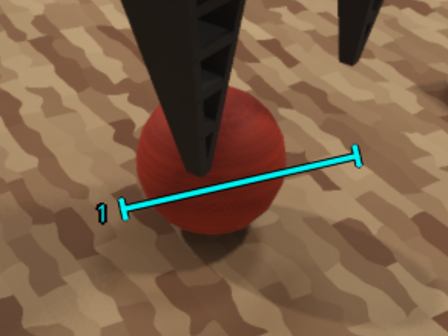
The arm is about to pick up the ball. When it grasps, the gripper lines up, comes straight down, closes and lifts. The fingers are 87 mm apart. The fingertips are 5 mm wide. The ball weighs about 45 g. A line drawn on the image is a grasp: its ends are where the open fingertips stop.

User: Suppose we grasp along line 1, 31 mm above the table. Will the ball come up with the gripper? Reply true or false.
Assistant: false
